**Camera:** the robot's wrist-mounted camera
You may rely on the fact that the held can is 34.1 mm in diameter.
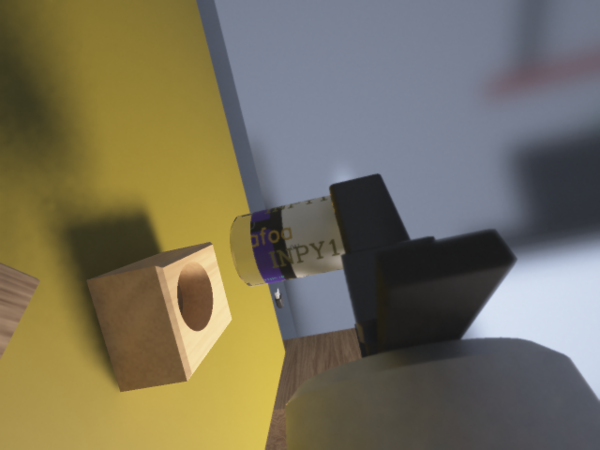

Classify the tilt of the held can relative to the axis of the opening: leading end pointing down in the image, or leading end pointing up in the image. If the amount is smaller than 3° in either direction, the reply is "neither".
neither

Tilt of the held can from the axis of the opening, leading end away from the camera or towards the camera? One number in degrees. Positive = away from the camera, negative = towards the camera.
0

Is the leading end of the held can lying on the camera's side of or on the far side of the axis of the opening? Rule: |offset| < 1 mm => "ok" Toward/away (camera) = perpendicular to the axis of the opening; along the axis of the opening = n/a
camera's side

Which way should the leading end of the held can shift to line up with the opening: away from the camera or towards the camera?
away

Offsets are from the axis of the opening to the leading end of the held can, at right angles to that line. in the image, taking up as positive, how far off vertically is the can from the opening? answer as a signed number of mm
+16.7 mm

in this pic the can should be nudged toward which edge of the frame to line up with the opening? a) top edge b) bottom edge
b

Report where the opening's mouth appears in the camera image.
(197, 295)

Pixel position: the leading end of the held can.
(242, 251)

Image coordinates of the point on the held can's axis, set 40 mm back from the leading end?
(325, 234)

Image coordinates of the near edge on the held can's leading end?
(230, 251)

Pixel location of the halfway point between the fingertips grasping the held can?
(357, 215)

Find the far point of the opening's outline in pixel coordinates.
(212, 290)

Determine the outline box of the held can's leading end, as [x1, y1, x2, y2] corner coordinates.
[229, 220, 253, 283]

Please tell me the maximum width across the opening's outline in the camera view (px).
70 px

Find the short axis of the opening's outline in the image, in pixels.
35 px

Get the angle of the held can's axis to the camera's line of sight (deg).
71°

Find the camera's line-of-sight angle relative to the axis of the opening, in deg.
61°

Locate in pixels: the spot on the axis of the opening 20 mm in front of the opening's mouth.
(233, 288)

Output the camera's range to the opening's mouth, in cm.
15.7 cm

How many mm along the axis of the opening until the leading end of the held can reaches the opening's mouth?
32.1 mm

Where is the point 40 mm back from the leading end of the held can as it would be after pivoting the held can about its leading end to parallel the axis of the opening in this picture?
(325, 234)

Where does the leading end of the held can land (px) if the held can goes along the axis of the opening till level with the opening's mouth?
(180, 264)

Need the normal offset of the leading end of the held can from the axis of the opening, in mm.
20.2 mm
